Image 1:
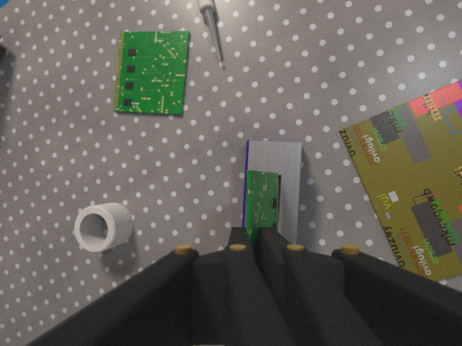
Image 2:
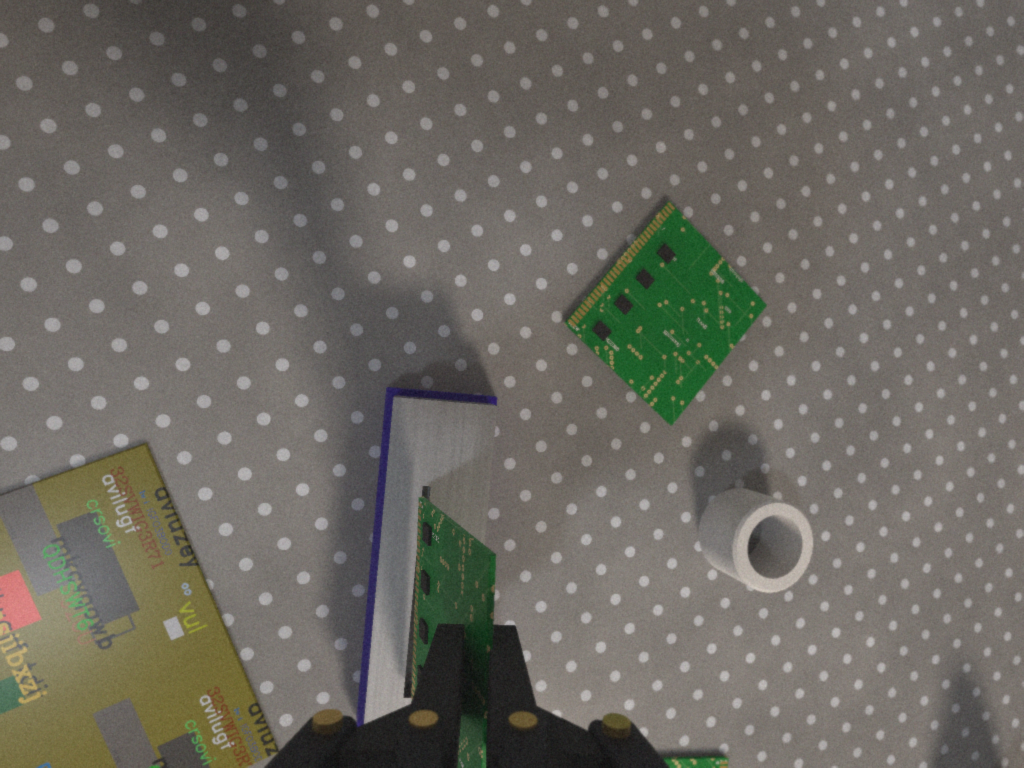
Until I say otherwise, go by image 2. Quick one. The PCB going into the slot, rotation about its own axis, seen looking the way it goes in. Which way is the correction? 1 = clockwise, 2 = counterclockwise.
1

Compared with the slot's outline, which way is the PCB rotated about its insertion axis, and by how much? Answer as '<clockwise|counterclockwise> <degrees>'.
counterclockwise 3.2

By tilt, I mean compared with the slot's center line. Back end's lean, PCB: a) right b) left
a

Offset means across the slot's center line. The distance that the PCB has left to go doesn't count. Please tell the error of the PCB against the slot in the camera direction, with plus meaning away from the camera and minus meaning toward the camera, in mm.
+1.5 mm
